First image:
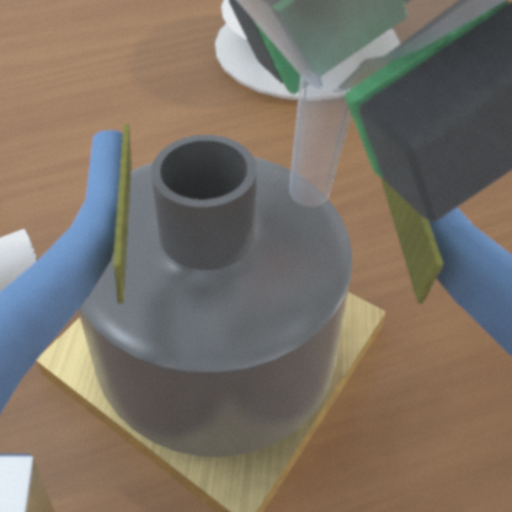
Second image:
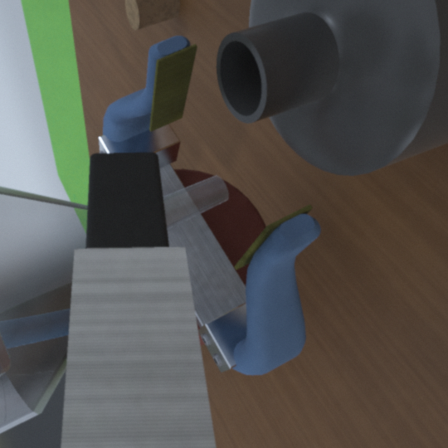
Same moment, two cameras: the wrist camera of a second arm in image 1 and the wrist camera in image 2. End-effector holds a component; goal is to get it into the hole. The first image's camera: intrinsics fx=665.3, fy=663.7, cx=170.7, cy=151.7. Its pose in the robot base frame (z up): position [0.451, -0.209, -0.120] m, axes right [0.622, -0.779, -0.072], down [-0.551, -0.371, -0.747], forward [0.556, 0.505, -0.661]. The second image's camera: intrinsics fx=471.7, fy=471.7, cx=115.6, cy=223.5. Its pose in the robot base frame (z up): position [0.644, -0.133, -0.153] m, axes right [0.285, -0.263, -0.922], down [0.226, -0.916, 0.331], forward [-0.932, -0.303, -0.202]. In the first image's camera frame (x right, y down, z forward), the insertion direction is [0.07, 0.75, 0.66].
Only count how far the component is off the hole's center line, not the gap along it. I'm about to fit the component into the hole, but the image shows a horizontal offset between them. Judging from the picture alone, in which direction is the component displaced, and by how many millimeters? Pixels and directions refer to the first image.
Right, 20.8 mm.
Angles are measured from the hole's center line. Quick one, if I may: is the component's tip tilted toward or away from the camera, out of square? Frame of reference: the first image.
Away
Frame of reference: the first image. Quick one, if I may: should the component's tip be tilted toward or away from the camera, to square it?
Toward
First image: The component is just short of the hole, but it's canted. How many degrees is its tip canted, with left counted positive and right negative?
+3°
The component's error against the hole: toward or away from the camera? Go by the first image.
Toward
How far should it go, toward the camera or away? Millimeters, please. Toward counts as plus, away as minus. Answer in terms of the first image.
-16.3 mm
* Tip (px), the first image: (309, 191)
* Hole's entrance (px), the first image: (203, 168)
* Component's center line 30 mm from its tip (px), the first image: (333, 61)
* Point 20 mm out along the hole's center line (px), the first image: (199, 94)
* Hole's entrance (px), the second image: (239, 79)
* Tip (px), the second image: (221, 187)
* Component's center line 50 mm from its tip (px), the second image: (50, 264)
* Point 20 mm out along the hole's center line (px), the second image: (168, 101)
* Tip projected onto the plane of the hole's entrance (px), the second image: (252, 176)
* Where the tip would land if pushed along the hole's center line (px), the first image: (305, 227)
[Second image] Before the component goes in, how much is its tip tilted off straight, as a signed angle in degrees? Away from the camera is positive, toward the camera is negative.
-2°
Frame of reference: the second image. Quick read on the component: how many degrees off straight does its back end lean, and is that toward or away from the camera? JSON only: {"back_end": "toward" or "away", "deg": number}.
{"back_end": "away", "deg": 2}
